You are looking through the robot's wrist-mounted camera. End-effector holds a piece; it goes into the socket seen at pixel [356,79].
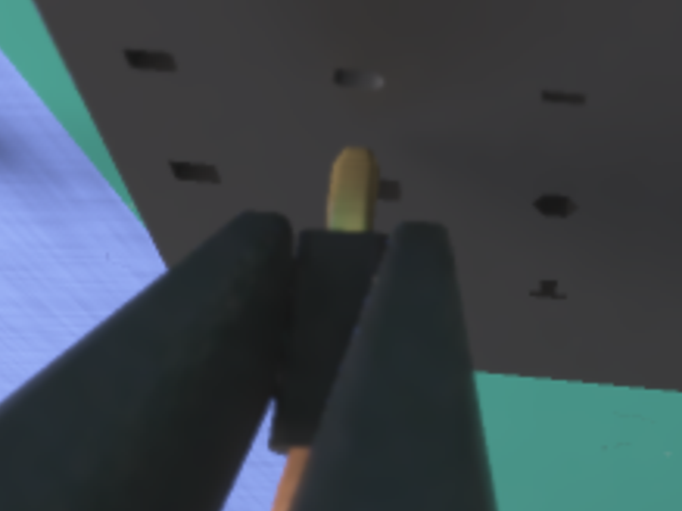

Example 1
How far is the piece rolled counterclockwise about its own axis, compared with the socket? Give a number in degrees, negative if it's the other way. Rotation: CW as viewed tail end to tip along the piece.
-0.4

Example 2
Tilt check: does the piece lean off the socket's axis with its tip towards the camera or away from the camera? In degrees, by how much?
8.4° towards

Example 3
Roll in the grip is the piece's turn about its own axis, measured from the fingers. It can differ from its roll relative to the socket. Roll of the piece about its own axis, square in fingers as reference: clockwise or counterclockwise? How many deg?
0.2° clockwise

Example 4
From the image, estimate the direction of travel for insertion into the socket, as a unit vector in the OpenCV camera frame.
[0.09, -0.80, 0.59]

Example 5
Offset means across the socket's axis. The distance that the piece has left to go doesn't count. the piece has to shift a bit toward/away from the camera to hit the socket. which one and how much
toward, 8 mm

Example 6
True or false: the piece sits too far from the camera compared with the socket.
True

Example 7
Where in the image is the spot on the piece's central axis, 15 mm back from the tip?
(342,282)

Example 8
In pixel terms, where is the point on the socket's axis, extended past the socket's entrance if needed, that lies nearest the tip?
(350,103)

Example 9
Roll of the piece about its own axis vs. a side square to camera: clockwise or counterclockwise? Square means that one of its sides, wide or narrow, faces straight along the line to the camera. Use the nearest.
Counterclockwise

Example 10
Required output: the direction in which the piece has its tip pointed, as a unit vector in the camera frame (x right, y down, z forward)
[0.04, -0.89, 0.46]

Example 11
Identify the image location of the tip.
(358,150)

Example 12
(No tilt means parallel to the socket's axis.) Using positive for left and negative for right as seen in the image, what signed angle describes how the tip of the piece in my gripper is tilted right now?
5.1°

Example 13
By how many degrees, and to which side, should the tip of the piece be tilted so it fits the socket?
5.1° to the right

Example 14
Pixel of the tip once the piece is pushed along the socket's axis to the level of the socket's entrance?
(364,126)
